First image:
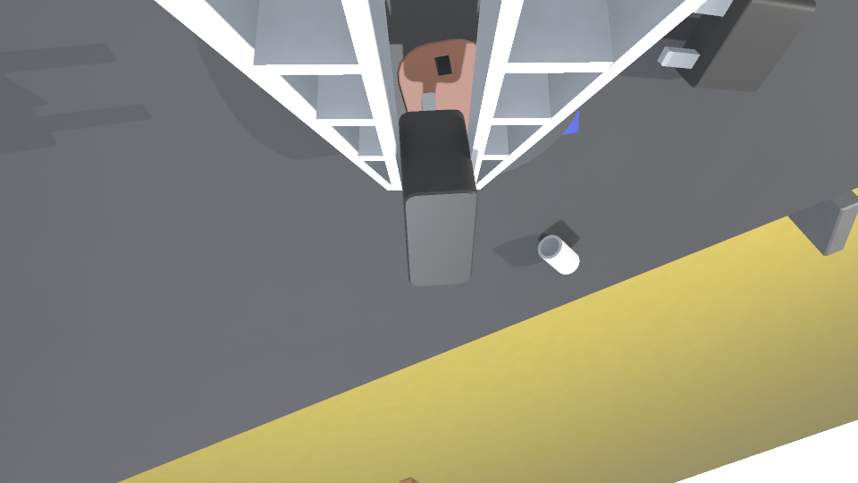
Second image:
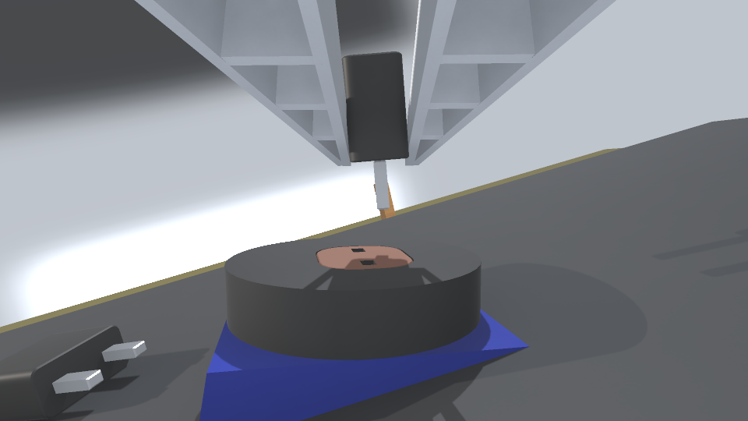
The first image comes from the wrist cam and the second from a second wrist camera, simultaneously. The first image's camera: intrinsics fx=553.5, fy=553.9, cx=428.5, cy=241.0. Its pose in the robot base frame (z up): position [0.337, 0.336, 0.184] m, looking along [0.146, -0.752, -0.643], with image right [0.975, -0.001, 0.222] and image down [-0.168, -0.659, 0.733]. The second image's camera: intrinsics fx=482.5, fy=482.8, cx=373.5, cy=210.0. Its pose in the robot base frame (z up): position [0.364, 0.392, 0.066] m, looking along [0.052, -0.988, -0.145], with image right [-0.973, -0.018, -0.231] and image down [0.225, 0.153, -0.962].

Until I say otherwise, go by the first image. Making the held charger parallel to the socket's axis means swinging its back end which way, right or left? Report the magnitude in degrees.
left, 4°
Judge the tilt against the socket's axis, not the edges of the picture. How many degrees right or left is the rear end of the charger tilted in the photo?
4° right.
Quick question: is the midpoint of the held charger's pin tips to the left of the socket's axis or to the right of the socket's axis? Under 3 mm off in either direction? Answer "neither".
left
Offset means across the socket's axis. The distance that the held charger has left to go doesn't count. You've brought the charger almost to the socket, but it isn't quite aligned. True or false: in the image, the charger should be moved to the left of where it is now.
False
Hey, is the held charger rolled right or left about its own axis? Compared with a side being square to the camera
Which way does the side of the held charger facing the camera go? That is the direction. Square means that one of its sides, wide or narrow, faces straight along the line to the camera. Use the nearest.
right
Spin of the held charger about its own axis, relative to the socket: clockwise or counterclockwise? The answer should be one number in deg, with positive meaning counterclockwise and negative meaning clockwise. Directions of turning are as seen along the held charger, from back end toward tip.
-11
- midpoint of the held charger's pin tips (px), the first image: [428, 128]
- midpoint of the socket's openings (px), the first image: [449, 93]
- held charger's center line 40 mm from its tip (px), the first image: [438, 223]
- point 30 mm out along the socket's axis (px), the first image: [451, 153]
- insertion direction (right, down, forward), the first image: [0.00, -0.78, 0.62]
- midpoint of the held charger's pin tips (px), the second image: [382, 205]
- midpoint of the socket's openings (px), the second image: [362, 256]
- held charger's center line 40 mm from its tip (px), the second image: [373, 87]
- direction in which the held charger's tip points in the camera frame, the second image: [0.08, 0.99, 0.11]
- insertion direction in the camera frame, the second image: [0.01, 0.99, 0.11]
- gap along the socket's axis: 17.7 mm
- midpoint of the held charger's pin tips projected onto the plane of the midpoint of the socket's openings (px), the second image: [383, 255]
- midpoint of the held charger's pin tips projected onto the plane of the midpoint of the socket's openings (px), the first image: [428, 94]
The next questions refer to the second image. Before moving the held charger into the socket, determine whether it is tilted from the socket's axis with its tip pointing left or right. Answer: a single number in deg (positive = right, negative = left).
4
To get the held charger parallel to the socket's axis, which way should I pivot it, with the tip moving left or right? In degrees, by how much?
left, 4°
